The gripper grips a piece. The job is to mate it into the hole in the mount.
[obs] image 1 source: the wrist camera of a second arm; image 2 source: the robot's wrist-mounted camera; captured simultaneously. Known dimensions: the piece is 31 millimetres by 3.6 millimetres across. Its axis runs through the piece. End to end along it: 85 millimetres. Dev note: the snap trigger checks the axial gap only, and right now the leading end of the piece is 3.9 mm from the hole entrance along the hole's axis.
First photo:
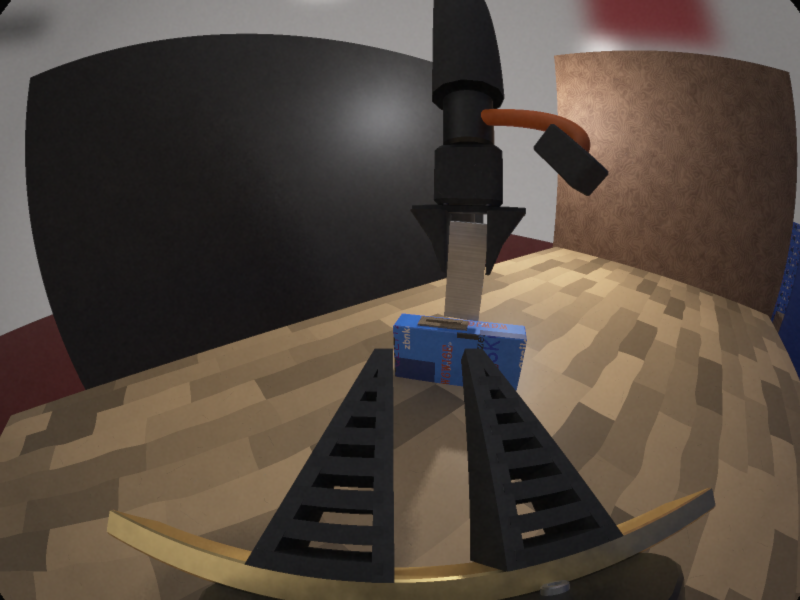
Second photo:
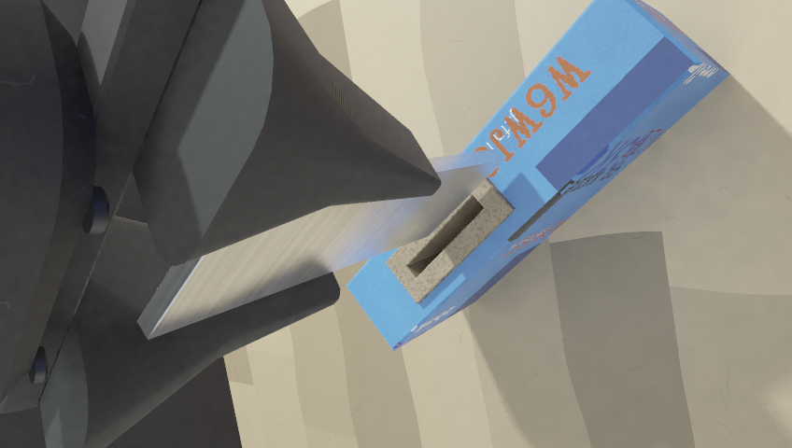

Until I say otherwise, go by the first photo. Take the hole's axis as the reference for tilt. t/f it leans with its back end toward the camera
true
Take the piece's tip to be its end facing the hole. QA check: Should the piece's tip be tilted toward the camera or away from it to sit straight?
The tip should be tilted 2° toward the camera.
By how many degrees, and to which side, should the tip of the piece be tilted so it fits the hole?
2° to the right
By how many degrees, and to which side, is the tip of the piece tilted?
2° to the left
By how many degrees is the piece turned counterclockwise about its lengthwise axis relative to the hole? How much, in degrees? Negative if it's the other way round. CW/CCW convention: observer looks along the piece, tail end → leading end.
-1
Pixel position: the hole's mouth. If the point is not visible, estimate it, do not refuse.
(443, 322)
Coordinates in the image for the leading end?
(461, 318)
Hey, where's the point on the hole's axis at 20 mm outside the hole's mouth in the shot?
(444, 301)
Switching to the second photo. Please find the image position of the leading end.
(460, 194)
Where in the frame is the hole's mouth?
(442, 239)
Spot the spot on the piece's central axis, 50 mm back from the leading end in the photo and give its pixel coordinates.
(340, 227)
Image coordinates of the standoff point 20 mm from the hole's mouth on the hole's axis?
(401, 254)
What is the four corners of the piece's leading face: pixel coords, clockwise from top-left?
(495, 149), (505, 159), (428, 236), (420, 226)
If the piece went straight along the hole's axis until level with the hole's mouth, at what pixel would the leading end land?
(467, 192)
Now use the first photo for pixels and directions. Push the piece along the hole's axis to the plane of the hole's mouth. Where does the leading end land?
(461, 321)
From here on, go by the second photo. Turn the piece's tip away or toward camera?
toward
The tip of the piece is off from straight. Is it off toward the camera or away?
away
